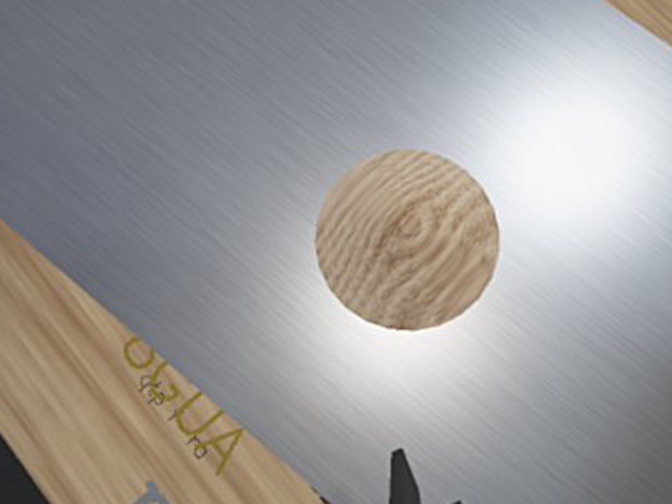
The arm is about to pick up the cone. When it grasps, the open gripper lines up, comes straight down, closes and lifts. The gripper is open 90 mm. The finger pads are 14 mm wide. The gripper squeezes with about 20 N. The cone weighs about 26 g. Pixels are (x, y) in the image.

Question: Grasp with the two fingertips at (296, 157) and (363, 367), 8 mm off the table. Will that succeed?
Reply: No.
